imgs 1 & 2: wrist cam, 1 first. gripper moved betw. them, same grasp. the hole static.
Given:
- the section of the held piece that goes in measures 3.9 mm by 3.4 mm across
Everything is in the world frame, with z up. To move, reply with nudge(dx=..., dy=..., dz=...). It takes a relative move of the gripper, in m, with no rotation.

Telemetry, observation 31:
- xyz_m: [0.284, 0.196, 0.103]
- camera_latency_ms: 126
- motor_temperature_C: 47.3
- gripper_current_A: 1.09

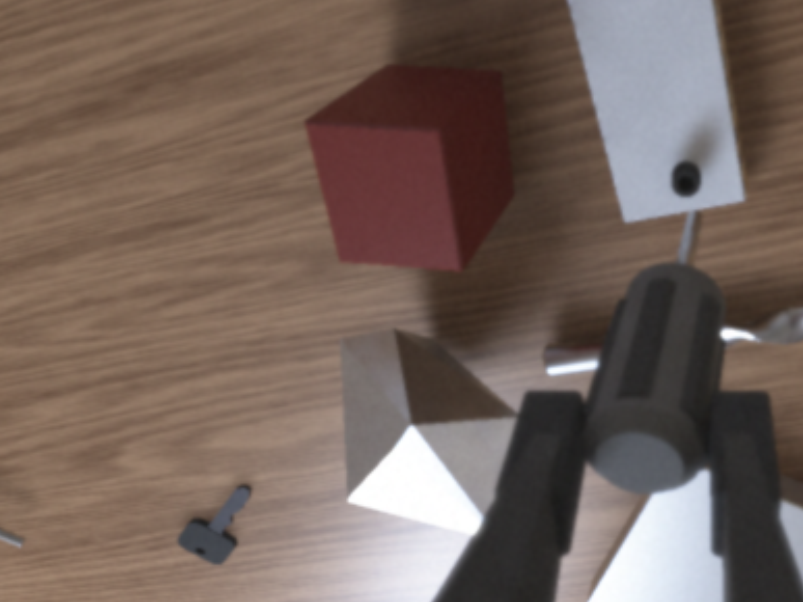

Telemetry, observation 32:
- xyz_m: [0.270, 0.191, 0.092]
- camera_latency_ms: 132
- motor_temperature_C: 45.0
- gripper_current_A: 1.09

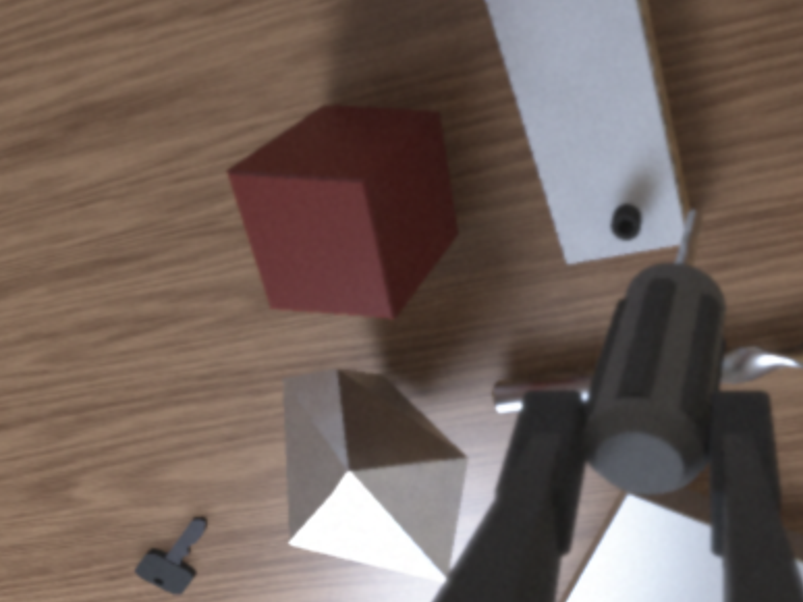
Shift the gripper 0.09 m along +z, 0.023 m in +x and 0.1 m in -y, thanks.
nudge(dx=0.023, dy=-0.100, dz=0.090)
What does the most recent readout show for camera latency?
132 ms
